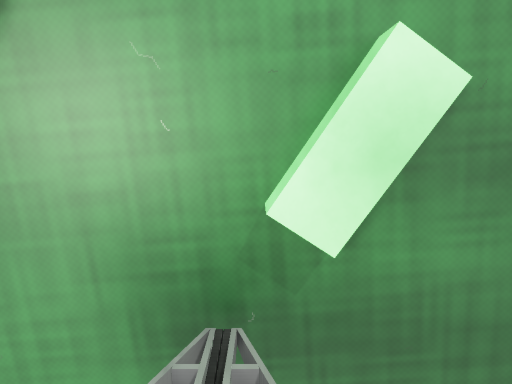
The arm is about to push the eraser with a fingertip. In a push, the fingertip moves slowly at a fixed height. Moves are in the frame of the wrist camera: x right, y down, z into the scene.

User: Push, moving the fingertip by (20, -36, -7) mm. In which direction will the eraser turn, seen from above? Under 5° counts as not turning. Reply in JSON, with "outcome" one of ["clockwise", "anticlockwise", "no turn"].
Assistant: {"outcome": "no turn"}

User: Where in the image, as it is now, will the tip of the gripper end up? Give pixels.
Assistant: (294, 216)
